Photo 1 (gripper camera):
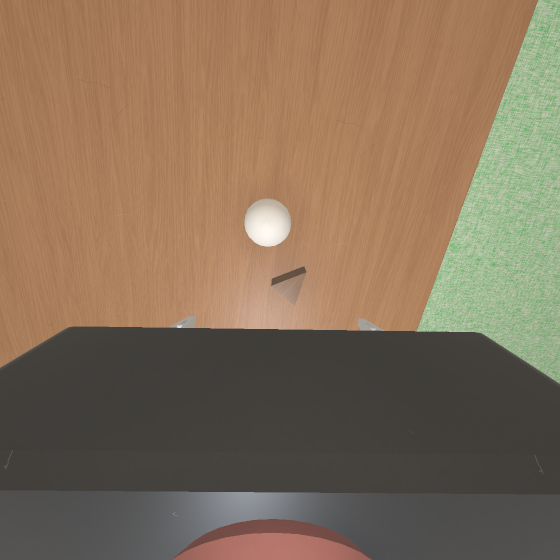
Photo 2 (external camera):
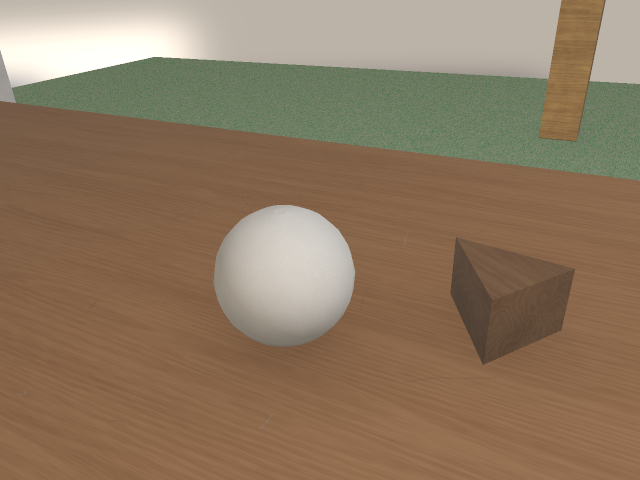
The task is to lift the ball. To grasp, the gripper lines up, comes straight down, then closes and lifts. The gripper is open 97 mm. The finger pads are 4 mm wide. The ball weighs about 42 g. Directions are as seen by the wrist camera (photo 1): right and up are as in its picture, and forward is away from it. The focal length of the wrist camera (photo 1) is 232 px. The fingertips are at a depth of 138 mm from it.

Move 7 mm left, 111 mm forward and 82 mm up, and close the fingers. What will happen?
It's held firmly, and lifts cleanly.

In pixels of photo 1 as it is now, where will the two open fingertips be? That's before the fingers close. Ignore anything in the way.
(226, 225) and (316, 227)

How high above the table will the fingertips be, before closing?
32 mm

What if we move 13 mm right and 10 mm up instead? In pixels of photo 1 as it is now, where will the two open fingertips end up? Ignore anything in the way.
(217, 301) and (380, 304)

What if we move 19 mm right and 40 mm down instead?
(227, 386) and (389, 388)

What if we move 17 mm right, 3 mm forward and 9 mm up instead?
(225, 304) and (385, 306)

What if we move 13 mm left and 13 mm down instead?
(172, 341) and (335, 343)
